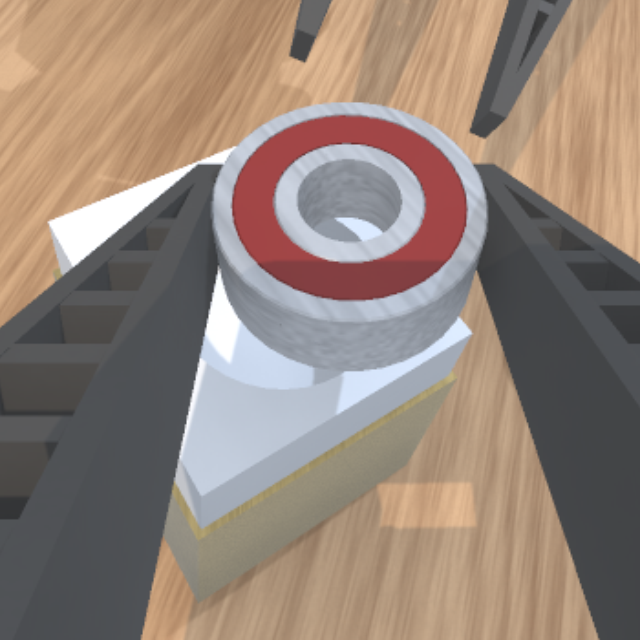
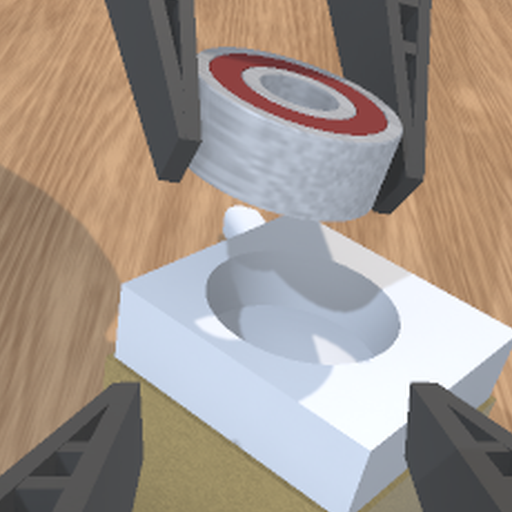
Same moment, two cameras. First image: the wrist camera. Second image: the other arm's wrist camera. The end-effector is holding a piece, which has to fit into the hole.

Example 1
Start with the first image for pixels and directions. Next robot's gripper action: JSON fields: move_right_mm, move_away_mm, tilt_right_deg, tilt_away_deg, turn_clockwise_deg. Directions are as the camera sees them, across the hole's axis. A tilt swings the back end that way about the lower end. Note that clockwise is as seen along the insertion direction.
{"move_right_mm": -8.8, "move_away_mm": 6.2, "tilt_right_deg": 7, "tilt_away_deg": 1, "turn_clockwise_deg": 0}
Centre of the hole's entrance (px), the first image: [280, 288]
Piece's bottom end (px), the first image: [346, 255]
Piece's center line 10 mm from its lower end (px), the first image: [348, 212]
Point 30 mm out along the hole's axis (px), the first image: [297, 172]
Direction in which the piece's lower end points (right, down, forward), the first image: [0.00, 0.61, 0.79]
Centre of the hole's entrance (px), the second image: [303, 302]
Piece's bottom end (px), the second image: [275, 167]
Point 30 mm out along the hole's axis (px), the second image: [345, 143]
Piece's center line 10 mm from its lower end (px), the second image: [294, 109]
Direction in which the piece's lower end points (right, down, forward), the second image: [-0.28, 0.74, 0.61]
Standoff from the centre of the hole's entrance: 21.9 mm
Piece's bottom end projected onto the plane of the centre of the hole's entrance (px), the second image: [251, 279]
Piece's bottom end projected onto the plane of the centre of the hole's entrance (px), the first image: [326, 331]
